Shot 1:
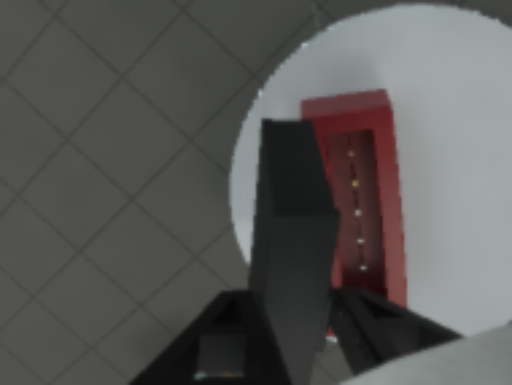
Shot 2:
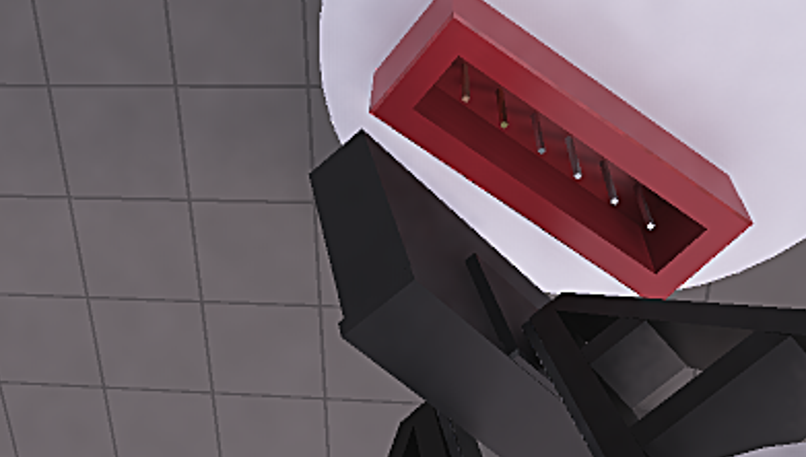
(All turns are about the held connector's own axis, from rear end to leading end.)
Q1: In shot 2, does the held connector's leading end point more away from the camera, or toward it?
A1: Away

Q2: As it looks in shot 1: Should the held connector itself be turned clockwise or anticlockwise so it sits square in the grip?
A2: Clockwise
